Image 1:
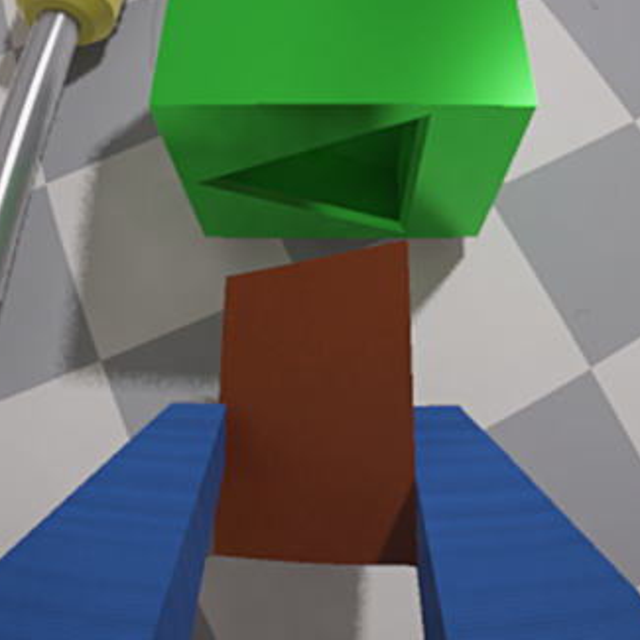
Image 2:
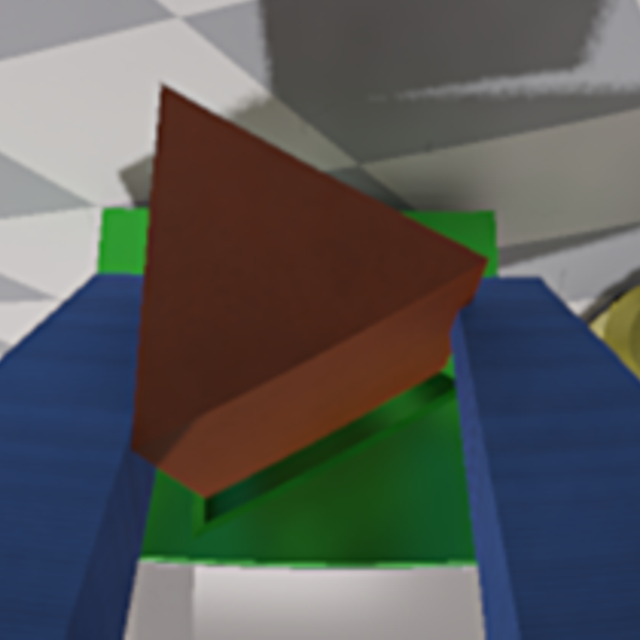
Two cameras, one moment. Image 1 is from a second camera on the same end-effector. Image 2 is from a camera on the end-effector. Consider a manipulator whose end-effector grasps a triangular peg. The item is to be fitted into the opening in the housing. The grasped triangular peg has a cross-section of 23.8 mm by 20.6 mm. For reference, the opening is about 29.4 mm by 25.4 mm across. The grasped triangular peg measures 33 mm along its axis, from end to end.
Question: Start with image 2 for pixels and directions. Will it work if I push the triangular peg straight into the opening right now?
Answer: Yes. It's lined up and straight, so guide it straight in.
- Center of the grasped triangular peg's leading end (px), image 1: [340, 277]
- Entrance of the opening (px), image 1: [342, 183]
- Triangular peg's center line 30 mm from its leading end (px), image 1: [341, 535]
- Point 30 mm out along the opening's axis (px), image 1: [343, 420]
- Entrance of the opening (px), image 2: [293, 382]
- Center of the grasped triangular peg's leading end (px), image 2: [288, 368]
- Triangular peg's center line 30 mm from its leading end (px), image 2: [262, 272]
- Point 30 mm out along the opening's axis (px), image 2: [272, 308]
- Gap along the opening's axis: 13.1 mm
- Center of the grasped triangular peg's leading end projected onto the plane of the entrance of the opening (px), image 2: [295, 393]
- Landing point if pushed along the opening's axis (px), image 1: [340, 179]
